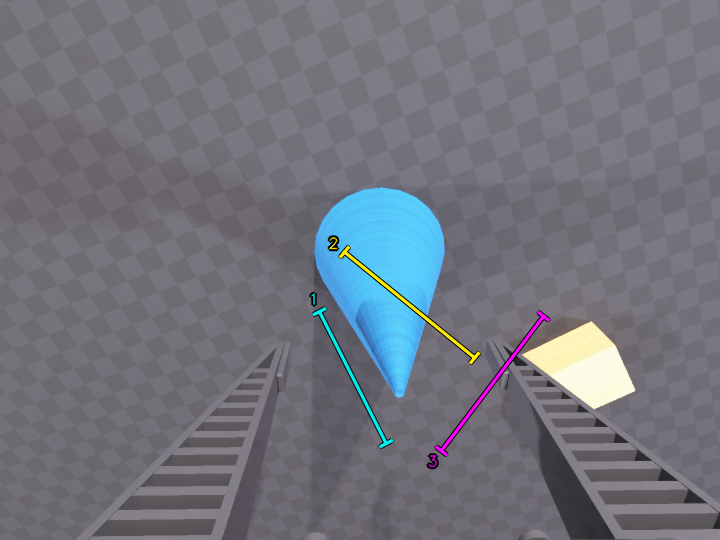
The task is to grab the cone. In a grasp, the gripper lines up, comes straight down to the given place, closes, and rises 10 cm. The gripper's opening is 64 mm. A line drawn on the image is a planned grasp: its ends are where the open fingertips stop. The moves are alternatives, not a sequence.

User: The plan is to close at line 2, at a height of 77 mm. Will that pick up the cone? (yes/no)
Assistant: no

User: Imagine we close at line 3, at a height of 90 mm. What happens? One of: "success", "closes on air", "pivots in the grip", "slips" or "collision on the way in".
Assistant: closes on air
